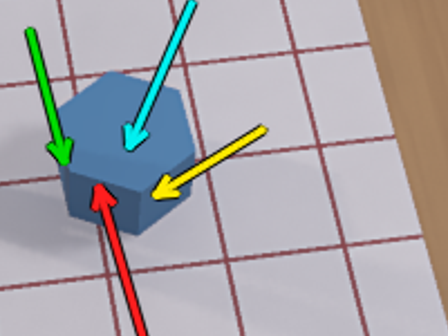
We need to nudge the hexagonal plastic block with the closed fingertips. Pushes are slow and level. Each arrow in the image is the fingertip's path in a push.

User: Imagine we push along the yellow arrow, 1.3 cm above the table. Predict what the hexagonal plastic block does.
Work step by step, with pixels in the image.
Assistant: The push goes from (262, 129) to (156, 195).
In the image, it goes mostly left.
The center of mass is at (123, 153).
The push's line passes below the center of mass.
Pushing left, below the center of mass, turns it clockwise.
Answer: It slides, and turns clockwise by about 30° (seen from above).
